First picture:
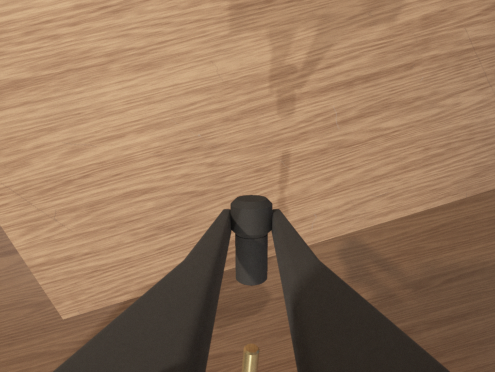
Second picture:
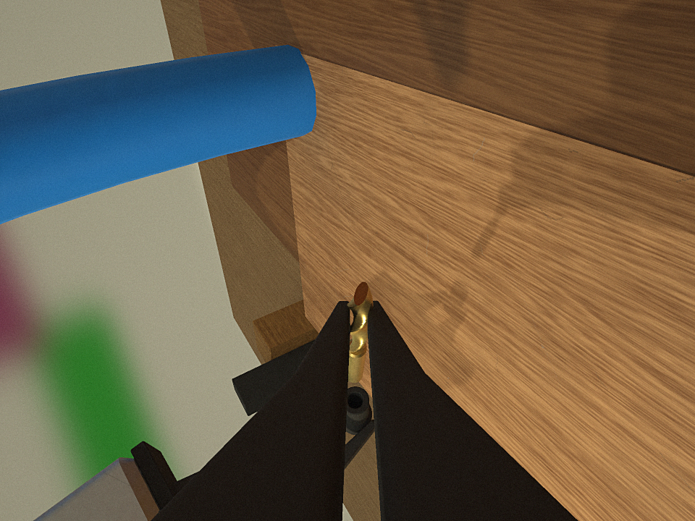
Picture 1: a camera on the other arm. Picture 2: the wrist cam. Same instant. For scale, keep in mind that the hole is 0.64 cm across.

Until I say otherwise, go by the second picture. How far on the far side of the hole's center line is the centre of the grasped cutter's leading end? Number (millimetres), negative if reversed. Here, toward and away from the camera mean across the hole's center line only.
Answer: 0
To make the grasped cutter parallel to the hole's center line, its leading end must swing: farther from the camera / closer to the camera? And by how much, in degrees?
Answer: closer, 4.5°
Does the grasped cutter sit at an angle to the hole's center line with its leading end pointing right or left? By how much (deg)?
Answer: left, 2.1°
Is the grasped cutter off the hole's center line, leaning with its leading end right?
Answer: no
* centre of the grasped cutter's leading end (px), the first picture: [251, 348]
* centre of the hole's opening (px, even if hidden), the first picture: [251, 277]
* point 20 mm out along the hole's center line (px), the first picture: [251, 327]
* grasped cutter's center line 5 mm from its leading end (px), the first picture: [250, 359]
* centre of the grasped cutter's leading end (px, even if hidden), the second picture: [354, 374]
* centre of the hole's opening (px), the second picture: [355, 400]
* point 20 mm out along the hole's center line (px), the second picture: [354, 383]
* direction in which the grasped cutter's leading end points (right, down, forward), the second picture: [-0.02, 0.52, 0.85]
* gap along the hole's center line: 29 mm
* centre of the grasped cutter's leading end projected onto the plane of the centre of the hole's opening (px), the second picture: [355, 399]
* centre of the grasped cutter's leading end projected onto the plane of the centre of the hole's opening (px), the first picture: [251, 277]
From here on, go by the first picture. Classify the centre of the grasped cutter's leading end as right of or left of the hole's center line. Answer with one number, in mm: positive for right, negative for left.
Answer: 0
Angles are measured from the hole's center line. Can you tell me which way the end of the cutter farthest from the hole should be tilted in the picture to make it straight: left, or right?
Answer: Right
